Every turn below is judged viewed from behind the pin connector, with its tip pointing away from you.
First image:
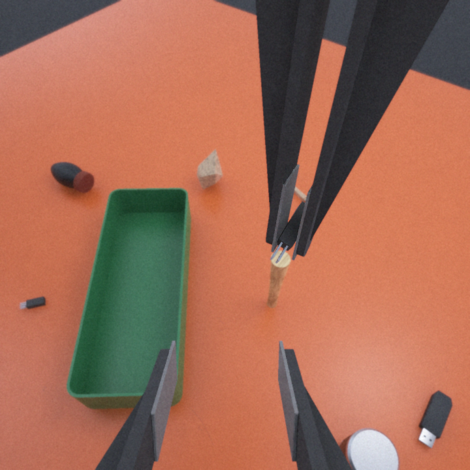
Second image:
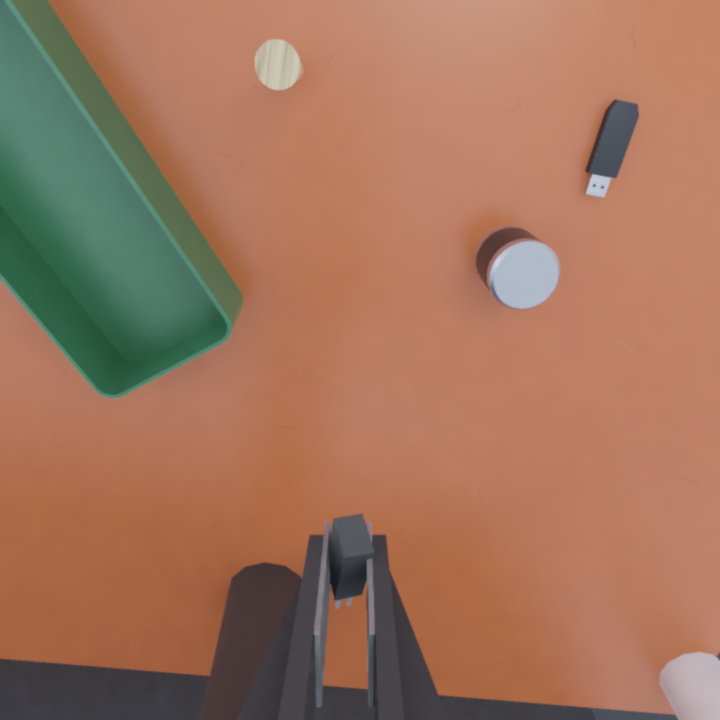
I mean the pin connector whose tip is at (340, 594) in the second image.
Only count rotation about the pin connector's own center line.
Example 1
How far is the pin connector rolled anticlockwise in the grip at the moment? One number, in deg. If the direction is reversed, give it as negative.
+15
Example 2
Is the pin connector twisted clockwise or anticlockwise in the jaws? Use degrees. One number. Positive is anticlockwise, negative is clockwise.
+15
